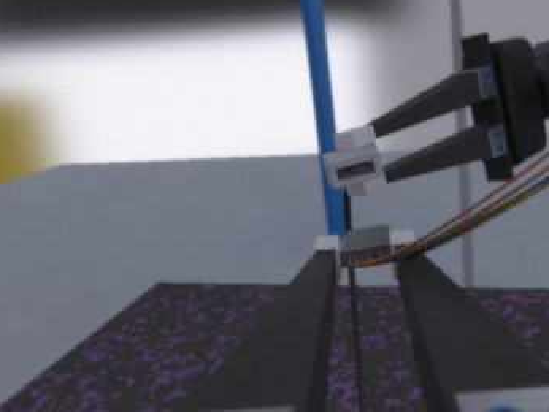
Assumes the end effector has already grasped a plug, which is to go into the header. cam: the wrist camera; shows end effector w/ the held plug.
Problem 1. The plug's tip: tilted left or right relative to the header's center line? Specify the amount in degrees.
Right, 9.0°

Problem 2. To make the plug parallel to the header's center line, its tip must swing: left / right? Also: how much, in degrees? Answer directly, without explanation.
Left, 9.0°

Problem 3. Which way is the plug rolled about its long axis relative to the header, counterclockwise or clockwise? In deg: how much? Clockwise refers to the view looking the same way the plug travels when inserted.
Clockwise, 2.1°

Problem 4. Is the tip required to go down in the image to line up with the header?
No
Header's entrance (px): (356, 170)
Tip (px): (368, 232)
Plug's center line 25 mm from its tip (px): (365, 254)
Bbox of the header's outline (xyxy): [335, 159, 376, 181]

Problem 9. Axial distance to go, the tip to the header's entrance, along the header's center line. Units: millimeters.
Unclear from nearly end-on: about 22 to 45 mm. A side view would help.
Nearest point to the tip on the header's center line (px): (363, 182)
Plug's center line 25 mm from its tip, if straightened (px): (378, 253)
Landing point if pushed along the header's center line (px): (360, 214)
